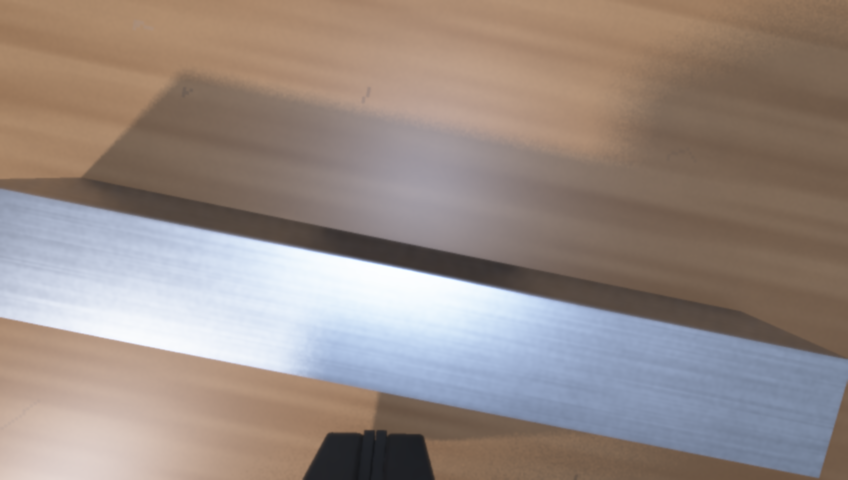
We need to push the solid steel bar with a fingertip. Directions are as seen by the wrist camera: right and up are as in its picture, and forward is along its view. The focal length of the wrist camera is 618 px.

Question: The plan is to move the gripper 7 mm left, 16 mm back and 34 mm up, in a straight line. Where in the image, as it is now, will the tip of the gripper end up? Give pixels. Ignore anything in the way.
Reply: [324, 273]

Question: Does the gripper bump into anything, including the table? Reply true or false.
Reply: true
